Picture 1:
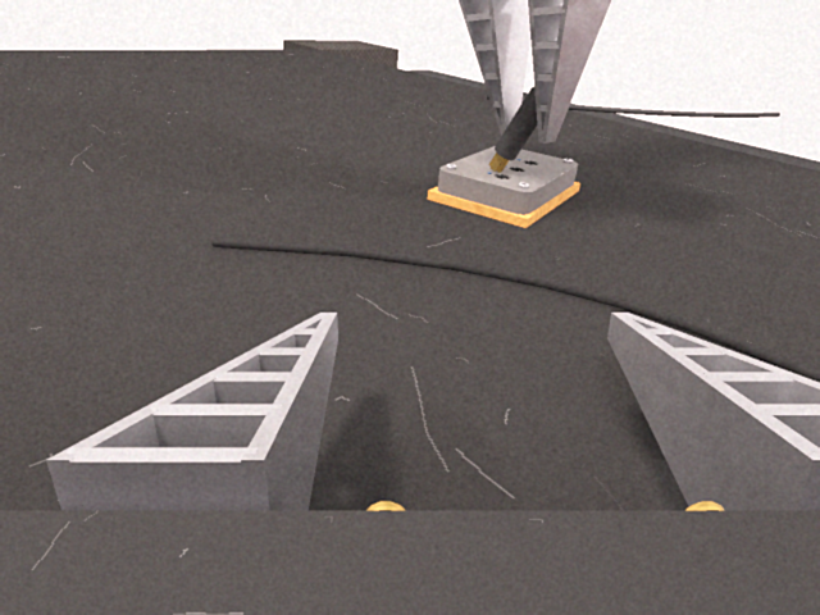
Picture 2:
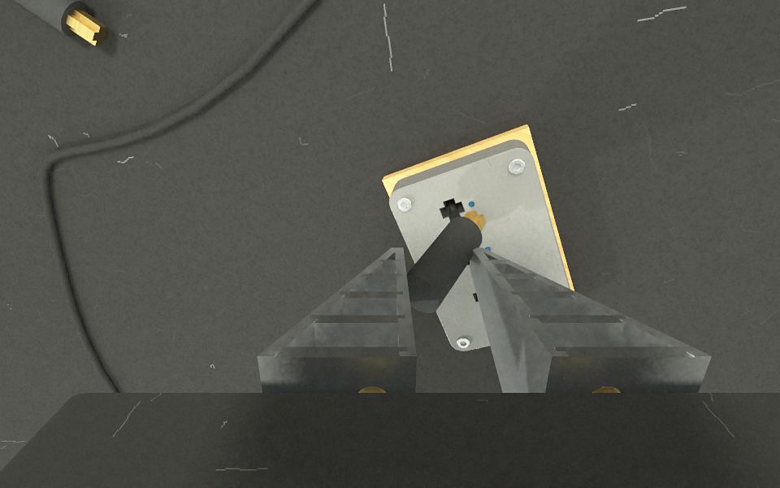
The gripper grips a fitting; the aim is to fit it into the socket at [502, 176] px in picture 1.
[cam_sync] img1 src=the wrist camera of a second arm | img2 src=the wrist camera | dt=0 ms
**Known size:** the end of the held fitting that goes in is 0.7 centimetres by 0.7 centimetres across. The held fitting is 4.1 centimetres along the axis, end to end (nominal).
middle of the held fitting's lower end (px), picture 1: (495, 168)
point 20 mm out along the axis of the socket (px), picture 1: (509, 134)
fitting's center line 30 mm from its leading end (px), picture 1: (528, 115)
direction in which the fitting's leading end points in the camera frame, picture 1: [-0.42, 0.66, 0.63]
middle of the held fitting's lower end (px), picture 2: (475, 219)
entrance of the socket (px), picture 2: (452, 210)
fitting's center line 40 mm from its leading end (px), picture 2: (421, 292)
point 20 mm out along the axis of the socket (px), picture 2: (451, 236)
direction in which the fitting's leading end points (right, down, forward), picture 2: [0.50, -0.53, 0.68]
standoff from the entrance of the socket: 1 mm
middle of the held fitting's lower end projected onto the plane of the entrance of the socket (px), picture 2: (475, 217)
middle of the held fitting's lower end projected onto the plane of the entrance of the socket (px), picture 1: (494, 171)
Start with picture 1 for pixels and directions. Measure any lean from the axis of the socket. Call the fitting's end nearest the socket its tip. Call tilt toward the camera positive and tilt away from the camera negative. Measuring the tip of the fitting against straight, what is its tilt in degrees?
-10°
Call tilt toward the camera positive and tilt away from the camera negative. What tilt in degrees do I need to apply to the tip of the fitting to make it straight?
+10°
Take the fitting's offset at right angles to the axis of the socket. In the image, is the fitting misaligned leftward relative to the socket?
Yes
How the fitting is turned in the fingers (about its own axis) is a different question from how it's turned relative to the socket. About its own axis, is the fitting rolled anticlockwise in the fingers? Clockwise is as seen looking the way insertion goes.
yes
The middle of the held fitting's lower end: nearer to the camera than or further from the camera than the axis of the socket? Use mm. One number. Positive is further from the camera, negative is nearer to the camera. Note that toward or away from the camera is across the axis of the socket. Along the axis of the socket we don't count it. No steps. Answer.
7
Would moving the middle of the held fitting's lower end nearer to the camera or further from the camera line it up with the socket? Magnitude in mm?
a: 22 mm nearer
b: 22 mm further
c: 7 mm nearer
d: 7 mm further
c
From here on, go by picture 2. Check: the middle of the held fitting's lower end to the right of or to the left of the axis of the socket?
right
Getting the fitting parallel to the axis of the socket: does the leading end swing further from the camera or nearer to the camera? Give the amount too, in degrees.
further, 7°
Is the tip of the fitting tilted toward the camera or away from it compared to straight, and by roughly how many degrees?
Toward the camera, 7°
